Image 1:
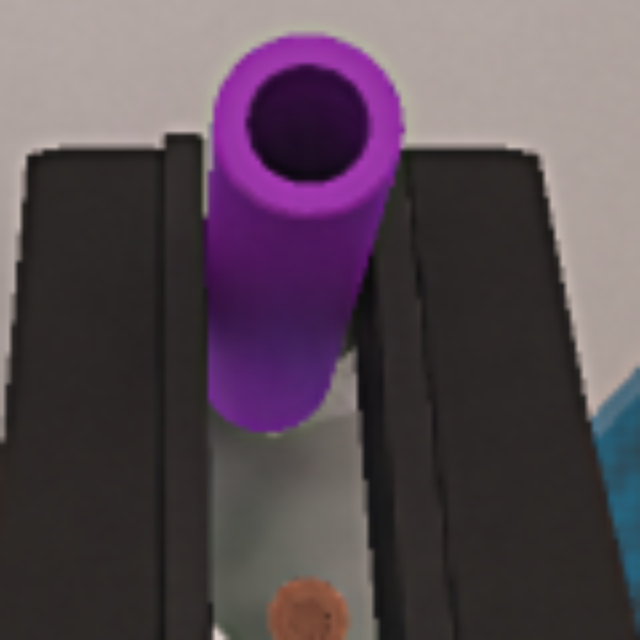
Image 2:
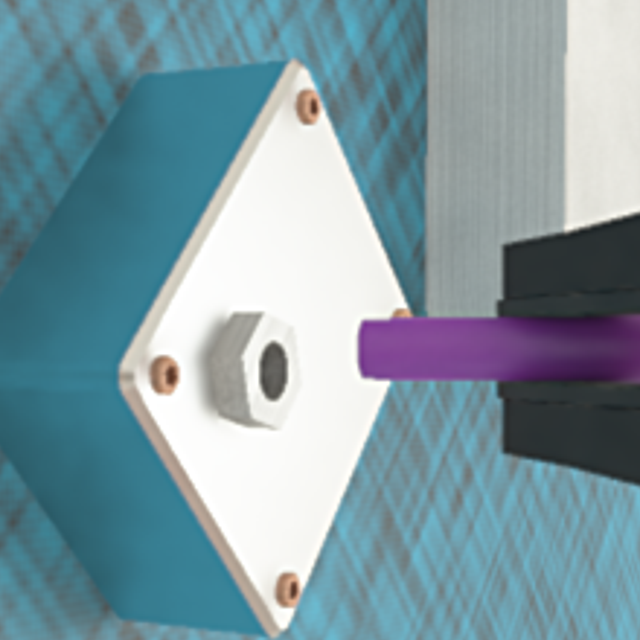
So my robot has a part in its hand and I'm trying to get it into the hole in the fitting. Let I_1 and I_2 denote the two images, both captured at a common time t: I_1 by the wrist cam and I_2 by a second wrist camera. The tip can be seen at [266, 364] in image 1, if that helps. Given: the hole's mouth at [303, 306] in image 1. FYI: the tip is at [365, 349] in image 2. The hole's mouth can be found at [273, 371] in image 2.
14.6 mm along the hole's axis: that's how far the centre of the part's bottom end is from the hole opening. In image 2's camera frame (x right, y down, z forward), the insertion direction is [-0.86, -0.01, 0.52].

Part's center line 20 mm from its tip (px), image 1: [279, 287]
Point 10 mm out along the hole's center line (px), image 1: [313, 298]
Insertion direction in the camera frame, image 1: [-0.01, 0.17, 0.98]
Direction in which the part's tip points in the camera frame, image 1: [0.00, 0.33, 0.94]
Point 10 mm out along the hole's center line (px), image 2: [344, 372]
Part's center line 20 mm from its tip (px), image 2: [533, 349]
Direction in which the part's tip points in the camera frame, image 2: [-0.93, 0.00, 0.37]
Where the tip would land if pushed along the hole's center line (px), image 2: [258, 348]
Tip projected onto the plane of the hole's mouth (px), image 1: [255, 371]
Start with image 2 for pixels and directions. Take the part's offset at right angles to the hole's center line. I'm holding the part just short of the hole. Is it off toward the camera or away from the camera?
It's off toward the camera.
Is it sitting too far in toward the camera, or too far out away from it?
Too far in toward the camera
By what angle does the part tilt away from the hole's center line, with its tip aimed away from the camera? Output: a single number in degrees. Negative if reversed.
-9
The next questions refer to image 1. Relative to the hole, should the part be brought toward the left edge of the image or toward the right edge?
It should be brought toward the right edge.
